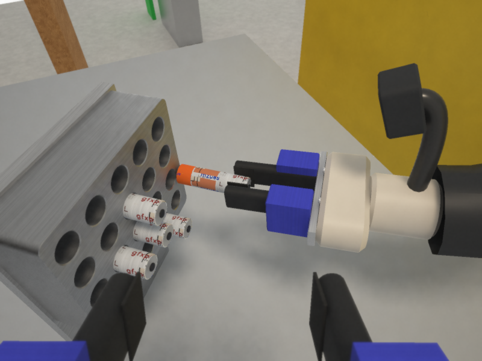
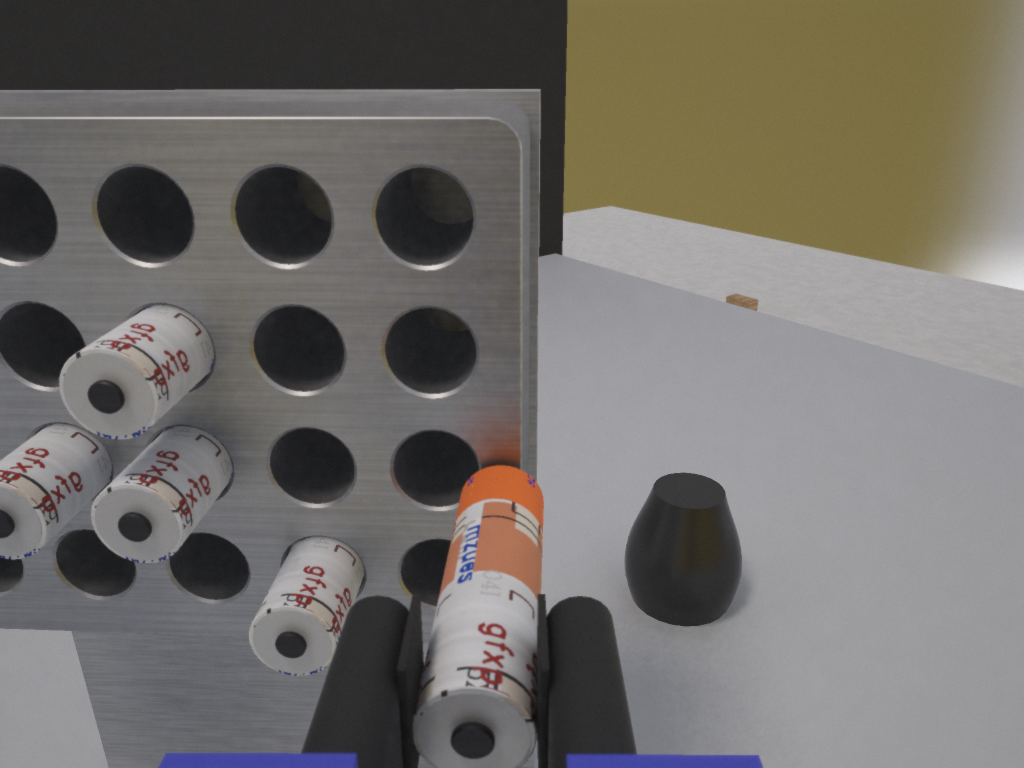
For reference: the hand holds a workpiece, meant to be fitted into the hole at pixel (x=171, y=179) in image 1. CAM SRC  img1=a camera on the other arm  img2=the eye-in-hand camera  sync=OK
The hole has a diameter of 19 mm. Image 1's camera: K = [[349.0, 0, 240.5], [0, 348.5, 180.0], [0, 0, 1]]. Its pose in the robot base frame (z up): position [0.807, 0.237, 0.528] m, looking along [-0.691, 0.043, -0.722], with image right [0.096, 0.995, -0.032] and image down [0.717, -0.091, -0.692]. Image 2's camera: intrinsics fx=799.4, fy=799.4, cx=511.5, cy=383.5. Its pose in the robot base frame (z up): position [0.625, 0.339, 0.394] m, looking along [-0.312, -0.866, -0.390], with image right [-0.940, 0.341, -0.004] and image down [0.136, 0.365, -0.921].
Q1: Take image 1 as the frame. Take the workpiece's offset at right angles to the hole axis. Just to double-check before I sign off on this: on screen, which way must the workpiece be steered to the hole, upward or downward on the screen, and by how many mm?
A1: Downward, 7.0 mm
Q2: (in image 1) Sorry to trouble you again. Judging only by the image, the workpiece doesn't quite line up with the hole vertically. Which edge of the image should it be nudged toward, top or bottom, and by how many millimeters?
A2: Bottom, 7.0 mm
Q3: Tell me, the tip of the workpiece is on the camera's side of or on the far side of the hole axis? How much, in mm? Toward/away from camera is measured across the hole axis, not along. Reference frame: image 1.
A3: far side, 14.3 mm
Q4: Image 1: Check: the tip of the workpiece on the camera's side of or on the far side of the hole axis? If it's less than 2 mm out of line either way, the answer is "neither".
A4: far side
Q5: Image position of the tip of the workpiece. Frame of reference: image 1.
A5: [180, 173]
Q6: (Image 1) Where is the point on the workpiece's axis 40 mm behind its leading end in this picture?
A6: [221, 182]
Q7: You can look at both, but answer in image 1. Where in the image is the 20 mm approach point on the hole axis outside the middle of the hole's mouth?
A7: [191, 184]
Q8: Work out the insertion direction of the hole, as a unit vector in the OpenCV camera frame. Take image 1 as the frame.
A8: [-0.95, -0.20, 0.23]
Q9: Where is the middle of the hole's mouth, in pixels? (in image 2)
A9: [435, 471]
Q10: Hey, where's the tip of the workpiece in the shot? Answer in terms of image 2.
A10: [502, 501]
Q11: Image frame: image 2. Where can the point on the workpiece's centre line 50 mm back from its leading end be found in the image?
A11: [482, 663]
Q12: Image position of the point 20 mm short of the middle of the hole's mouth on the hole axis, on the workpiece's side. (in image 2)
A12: [421, 521]
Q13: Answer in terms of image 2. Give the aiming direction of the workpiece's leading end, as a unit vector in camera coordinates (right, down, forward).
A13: [0.05, -0.39, 0.92]
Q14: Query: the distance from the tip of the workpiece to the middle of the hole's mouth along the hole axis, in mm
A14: 1.4 mm
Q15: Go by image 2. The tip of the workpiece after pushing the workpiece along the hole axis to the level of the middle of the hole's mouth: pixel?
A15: [502, 497]
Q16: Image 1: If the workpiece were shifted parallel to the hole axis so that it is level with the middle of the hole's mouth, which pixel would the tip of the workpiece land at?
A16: [179, 173]
